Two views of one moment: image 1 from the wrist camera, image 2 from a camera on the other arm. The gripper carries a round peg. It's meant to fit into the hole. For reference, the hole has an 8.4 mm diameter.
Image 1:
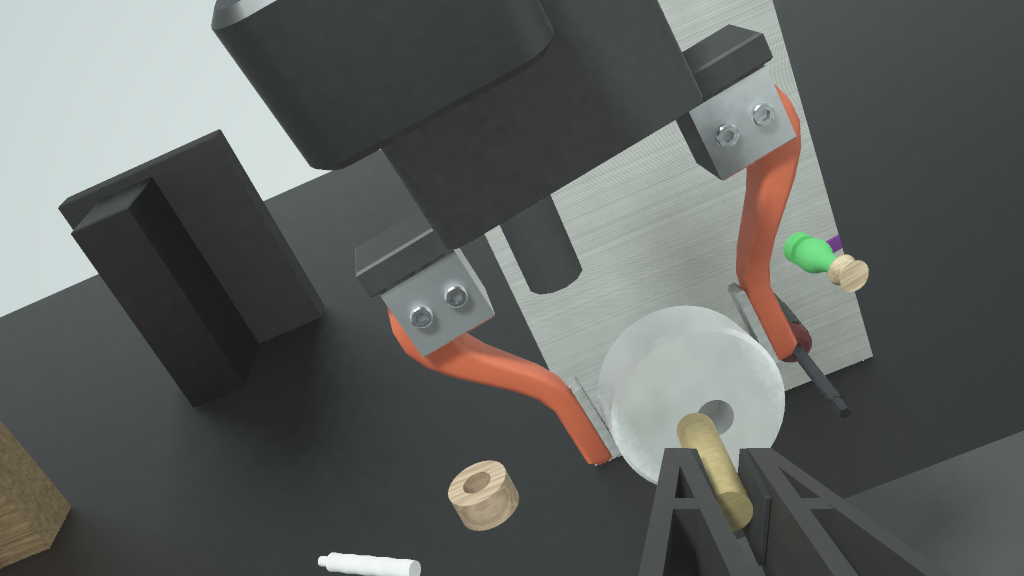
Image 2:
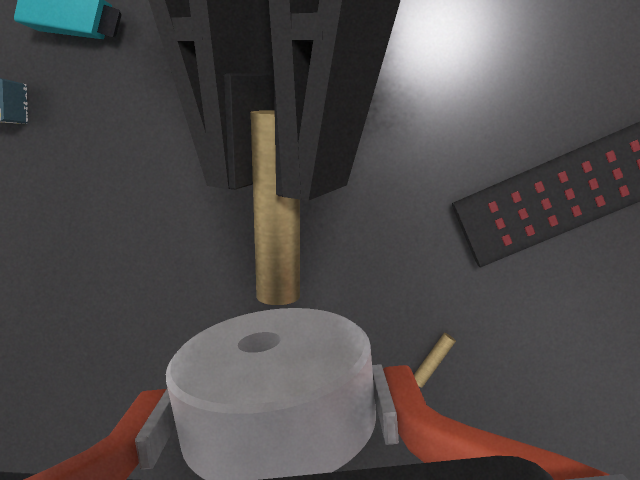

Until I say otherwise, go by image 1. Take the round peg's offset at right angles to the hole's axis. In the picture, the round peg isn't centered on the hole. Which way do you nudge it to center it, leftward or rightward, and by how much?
Rightward, 8 mm

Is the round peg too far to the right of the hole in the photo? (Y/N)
N

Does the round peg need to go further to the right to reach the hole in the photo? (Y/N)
Y

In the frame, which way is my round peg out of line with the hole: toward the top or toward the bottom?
top

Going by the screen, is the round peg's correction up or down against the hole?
The correction is down on the screen.

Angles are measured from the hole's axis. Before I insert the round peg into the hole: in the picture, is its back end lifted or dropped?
Dropped

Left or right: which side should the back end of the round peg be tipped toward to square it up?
Right

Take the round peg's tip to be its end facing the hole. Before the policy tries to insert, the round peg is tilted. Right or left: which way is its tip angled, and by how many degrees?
Right, 6 degrees

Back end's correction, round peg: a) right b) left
a
